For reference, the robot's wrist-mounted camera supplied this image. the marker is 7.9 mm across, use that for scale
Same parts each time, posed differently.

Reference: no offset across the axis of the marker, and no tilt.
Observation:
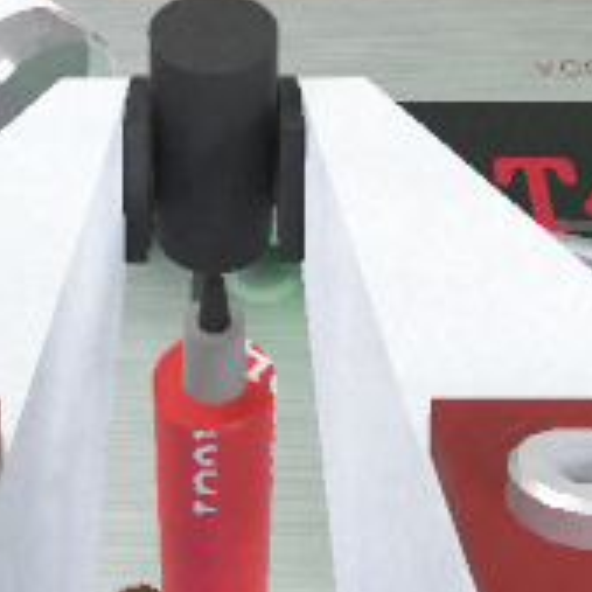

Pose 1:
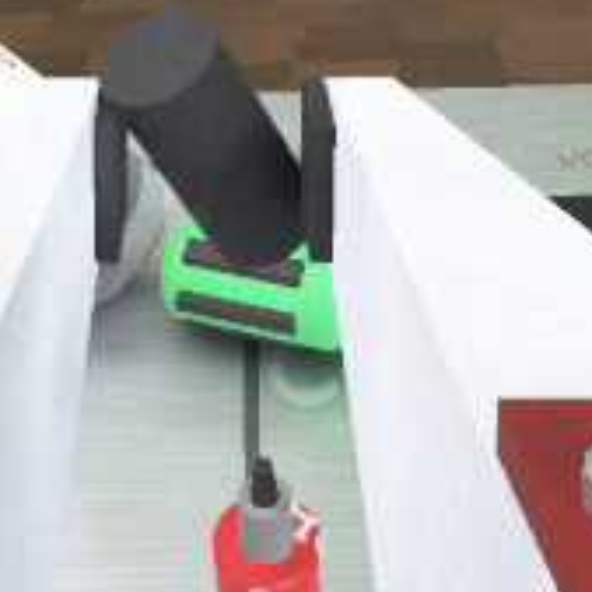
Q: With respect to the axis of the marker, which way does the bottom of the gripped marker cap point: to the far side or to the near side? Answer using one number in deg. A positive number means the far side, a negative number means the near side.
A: +5
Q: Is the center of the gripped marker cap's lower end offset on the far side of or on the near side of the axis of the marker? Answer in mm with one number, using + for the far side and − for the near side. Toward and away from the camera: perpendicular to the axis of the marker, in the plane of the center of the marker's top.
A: -0.2
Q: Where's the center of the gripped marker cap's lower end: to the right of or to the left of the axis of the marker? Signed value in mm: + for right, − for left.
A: +1.6
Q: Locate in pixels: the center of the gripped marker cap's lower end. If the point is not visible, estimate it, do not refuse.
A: (265, 220)

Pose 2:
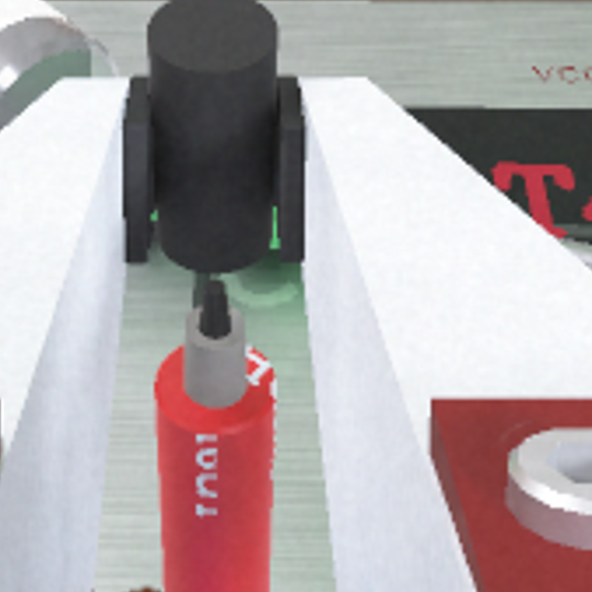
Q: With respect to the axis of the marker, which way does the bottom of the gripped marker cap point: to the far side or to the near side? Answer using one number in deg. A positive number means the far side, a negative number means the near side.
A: 0
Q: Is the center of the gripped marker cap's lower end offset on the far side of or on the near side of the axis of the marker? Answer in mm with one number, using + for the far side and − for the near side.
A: -1.7
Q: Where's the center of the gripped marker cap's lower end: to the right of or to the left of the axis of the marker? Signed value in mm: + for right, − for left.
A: 0.0
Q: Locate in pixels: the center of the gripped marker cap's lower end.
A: (214, 232)

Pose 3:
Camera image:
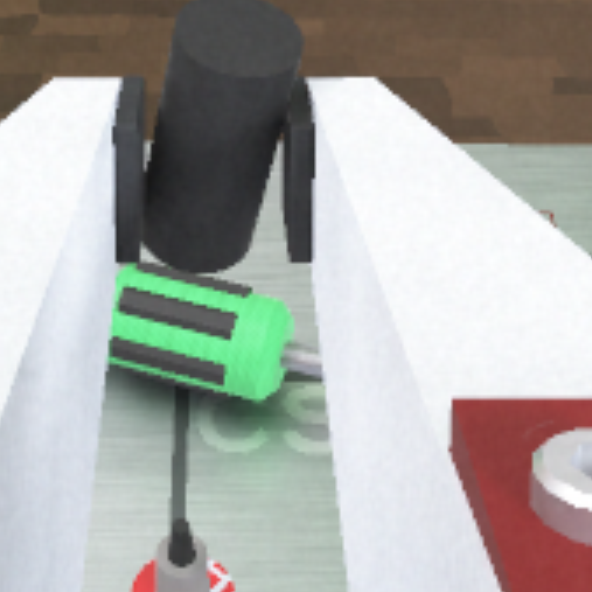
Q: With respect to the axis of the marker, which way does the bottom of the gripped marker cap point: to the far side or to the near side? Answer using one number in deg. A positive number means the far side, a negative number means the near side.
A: +1
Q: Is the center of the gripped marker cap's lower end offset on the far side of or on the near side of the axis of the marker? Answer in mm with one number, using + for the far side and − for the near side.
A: -1.1
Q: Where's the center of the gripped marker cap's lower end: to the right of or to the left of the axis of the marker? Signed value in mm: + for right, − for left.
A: +2.3
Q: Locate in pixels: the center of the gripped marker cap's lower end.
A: (193, 230)

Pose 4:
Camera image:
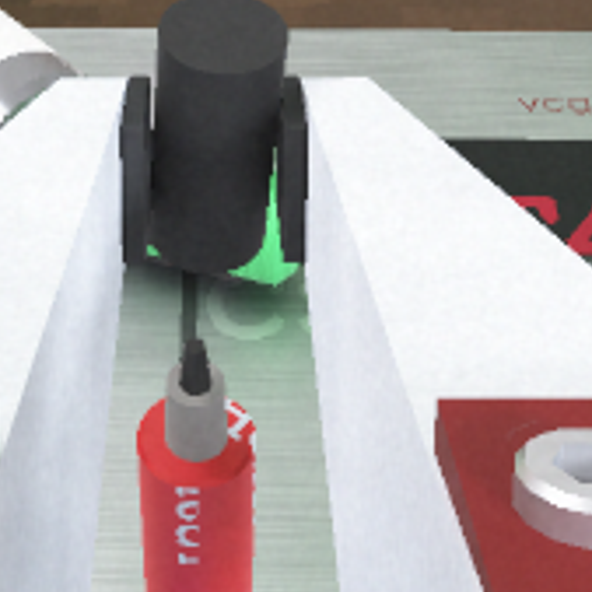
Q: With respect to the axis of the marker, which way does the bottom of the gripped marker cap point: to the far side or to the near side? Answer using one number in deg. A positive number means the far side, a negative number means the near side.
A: 0
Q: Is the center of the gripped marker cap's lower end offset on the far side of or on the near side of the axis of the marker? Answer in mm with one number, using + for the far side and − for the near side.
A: +0.2
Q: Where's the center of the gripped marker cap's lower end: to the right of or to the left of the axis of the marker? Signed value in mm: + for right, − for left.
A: +1.5
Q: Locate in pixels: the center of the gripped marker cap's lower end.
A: (206, 232)

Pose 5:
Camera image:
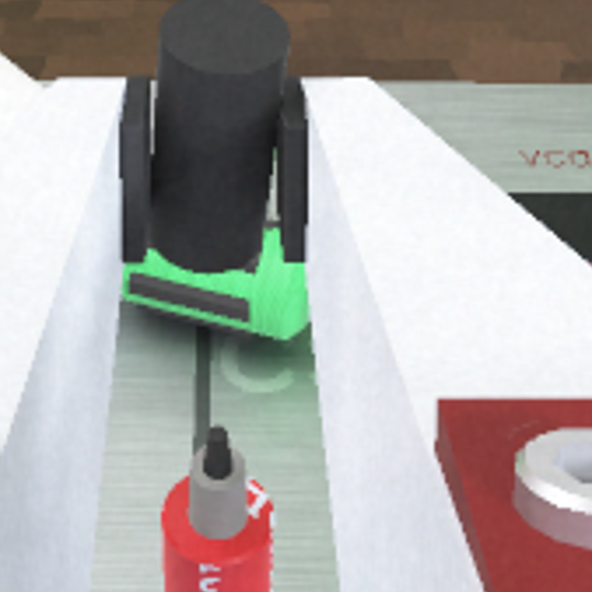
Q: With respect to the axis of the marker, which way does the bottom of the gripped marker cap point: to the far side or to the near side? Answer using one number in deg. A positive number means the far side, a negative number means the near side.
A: 0
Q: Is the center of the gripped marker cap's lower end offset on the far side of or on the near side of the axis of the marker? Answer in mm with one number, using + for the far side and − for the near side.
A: +0.2
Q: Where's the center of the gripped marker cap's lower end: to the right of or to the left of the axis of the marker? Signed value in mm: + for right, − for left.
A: -1.3
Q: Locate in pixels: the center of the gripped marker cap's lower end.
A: (205, 232)
